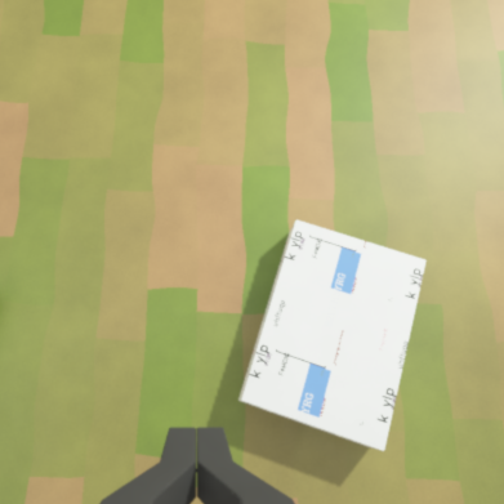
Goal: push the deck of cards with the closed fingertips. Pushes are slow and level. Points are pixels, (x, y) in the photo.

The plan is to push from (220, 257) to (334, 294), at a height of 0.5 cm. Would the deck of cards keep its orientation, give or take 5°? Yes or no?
No
